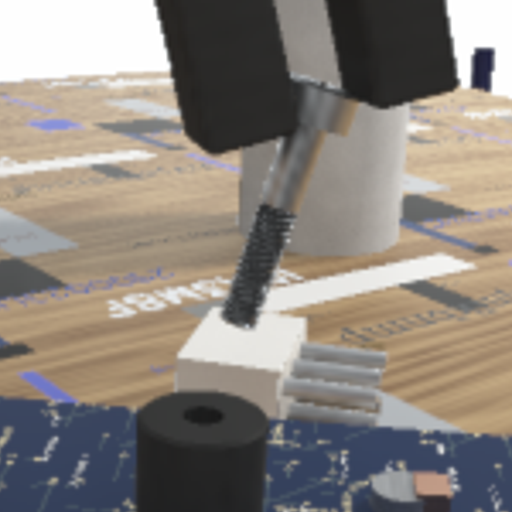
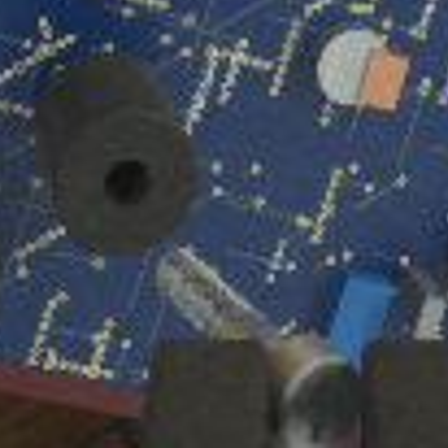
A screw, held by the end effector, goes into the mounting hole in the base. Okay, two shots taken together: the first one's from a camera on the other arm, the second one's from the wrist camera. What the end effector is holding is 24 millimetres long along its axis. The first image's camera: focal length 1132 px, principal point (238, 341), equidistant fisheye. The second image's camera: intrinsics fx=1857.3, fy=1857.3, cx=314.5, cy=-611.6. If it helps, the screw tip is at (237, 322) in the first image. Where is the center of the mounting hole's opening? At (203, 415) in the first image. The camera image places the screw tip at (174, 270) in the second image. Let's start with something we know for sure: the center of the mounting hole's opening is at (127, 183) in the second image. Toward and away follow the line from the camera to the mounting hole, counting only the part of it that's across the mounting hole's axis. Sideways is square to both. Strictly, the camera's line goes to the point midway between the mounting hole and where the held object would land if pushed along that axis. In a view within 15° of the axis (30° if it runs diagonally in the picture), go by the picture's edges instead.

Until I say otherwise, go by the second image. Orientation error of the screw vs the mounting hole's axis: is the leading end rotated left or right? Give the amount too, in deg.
left, 15 degrees
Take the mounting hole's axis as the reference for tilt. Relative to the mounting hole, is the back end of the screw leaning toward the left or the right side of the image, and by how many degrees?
Toward the right side, 15 degrees
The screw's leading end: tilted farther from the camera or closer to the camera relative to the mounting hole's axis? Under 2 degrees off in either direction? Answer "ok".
closer
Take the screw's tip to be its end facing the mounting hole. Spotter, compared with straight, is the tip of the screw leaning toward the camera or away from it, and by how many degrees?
Toward the camera, 7°
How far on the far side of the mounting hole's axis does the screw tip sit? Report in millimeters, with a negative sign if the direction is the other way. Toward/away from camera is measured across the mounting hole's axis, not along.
3.6
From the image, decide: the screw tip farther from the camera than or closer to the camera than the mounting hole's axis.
farther
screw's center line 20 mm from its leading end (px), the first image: (307, 126)
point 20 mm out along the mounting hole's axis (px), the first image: (212, 226)
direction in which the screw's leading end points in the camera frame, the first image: [-0.32, 0.90, 0.28]
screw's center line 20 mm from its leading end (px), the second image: (295, 381)
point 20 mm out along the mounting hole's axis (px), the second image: (169, 288)
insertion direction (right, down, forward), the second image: [-0.27, -0.01, 0.96]
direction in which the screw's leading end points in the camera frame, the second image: [-0.53, -0.02, 0.85]
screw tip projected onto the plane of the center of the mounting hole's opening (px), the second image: (150, 213)
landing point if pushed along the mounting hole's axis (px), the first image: (231, 426)
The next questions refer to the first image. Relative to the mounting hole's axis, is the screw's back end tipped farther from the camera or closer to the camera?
farther
